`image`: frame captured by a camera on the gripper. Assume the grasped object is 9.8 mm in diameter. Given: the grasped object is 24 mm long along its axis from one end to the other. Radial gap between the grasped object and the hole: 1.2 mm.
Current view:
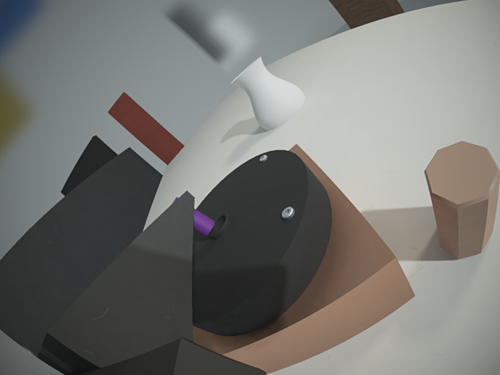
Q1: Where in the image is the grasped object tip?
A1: (209, 228)
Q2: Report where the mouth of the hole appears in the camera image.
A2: (217, 224)
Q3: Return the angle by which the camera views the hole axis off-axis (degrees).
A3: 66.1
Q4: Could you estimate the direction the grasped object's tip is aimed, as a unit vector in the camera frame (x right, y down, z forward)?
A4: [0.80, 0.55, 0.22]
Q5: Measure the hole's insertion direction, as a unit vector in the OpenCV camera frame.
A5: [0.68, 0.61, 0.40]
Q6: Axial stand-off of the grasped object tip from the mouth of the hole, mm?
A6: 4.4 mm
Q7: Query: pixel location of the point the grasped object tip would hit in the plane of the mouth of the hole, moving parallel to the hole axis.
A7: (215, 233)
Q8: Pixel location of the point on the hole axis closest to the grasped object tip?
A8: (211, 219)
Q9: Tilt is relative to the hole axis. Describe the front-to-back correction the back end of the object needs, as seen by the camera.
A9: Leaning toward the camera
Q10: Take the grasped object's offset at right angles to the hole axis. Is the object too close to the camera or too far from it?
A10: Too close
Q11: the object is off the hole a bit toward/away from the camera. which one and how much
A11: toward, 5.5 mm
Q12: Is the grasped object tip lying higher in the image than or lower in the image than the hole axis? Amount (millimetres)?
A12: 4.6 mm lower
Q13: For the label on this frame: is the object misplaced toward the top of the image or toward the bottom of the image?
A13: Bottom
